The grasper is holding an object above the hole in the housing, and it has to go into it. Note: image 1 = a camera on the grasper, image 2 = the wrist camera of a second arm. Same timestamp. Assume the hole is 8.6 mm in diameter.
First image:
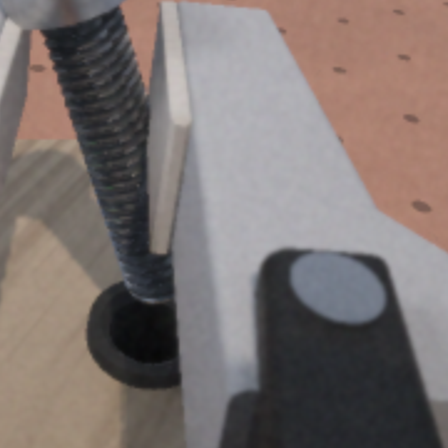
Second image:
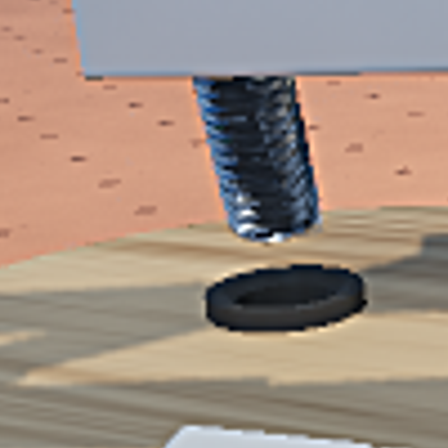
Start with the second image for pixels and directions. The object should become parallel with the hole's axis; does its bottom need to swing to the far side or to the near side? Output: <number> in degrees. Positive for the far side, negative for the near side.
-21.0
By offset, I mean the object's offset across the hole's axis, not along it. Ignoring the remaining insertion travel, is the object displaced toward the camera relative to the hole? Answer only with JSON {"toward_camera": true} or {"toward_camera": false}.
{"toward_camera": false}
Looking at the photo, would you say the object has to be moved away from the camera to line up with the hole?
No
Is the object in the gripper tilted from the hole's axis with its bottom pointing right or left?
Right
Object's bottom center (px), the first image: (163, 276)
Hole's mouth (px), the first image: (150, 323)
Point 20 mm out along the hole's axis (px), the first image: (174, 166)
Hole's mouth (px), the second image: (285, 287)
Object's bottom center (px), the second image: (275, 216)
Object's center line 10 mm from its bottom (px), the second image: (252, 116)
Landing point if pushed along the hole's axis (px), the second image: (283, 285)
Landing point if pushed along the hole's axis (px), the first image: (155, 321)
